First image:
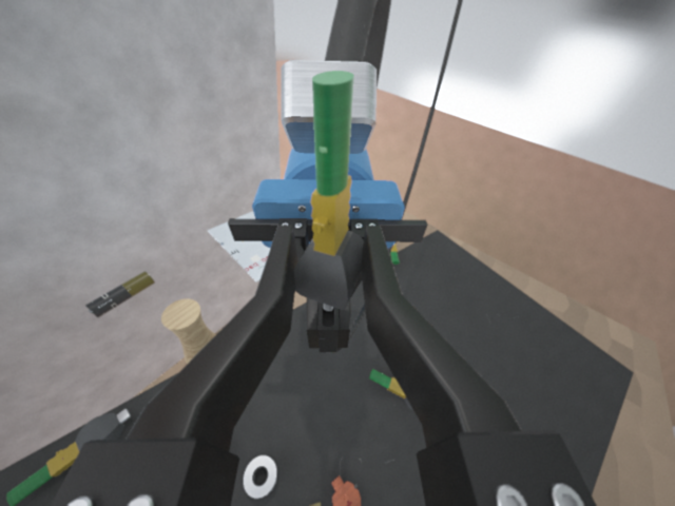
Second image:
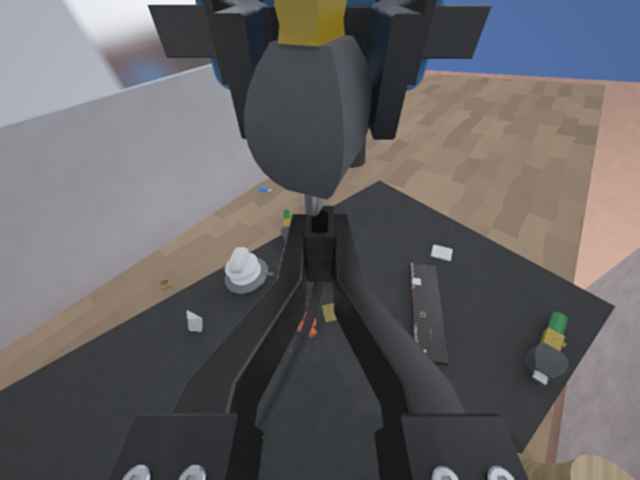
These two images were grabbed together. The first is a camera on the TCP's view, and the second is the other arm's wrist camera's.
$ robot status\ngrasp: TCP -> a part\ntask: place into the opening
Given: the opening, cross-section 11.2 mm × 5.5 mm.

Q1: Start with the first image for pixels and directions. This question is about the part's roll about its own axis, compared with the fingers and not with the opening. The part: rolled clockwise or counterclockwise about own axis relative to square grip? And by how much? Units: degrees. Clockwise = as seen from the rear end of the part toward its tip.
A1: 21° clockwise

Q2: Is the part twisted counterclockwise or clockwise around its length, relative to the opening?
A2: clockwise

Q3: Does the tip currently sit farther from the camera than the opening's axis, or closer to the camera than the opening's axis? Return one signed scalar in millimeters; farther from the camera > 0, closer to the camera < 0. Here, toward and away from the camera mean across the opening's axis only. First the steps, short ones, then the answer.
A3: The first image: tip at [331, 301], opening at [328, 314]
The second image: tip at [316, 205], opening at [319, 220]
Let g be the gap along the axis, d the offset away from the first image's camera, and s the offset to the right in the first image
s ≈ 1.1 mm
In the first image it looks 5.3 mm out along the axis: 0.5 g + 0.87 d - 0.01 s = 5.3
In the second image it looks 4.4 mm out along the axis: 0.74 g - 0.67 d = 4.4
Solving: g = 7.5 mm, d = 1.8 mm
Final answer: 1.8

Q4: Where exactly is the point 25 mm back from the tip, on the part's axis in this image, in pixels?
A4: [331, 263]

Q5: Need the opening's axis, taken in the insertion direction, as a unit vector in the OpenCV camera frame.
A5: [-0.02, 0.69, 0.72]

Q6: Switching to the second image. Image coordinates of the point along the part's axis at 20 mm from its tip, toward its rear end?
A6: [315, 135]

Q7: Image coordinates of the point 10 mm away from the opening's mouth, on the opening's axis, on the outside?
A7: [319, 194]

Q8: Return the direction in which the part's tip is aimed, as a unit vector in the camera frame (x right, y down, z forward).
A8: [0.00, 0.69, 0.73]

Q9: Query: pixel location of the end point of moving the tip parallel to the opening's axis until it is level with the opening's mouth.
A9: [316, 224]

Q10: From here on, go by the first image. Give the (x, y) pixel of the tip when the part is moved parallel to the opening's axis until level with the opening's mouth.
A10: [330, 310]
